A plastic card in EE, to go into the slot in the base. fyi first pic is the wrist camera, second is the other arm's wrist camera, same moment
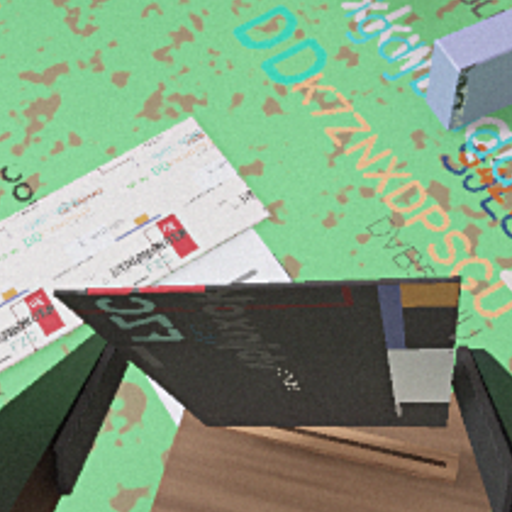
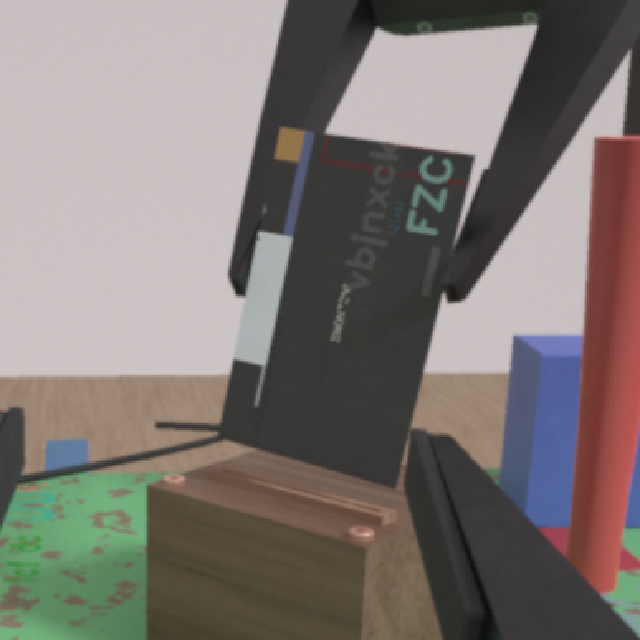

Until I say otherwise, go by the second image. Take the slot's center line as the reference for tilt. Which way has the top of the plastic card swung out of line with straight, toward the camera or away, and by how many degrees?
Away from the camera, 6°
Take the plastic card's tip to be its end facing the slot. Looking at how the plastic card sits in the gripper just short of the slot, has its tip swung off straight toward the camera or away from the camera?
Its tip has swung 6° toward the camera.
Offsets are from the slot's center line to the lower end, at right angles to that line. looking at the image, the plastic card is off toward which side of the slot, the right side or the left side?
the right side
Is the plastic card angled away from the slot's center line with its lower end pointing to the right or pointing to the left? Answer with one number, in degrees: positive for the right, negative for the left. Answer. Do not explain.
-10
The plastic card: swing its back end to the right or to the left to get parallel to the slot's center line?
Left
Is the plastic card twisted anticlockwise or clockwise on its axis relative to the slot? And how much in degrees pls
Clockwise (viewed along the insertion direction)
Anticlockwise, 12°
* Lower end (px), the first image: (323, 425)
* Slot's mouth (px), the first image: (329, 437)
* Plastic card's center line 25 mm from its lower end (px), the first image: (308, 398)
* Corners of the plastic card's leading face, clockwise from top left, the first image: (212, 423), (440, 423), (440, 427), (212, 426)
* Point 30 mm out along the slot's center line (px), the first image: (330, 385)
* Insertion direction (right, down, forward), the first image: [0.08, 0.40, 0.91]
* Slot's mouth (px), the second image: (297, 489)
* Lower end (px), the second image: (303, 462)
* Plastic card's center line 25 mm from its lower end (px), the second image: (323, 372)
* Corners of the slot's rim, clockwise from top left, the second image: (223, 470), (226, 469), (379, 510), (376, 511)
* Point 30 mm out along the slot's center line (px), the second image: (302, 382)
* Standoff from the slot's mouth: 8 mm
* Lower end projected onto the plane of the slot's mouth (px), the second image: (302, 490)
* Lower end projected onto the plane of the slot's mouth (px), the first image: (323, 437)
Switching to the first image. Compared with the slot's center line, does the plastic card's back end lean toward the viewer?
Yes
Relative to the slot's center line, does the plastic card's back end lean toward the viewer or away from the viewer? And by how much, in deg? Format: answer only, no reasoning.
Toward, 9°
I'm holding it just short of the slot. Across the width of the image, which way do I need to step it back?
To the right.
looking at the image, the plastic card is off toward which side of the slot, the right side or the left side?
the left side
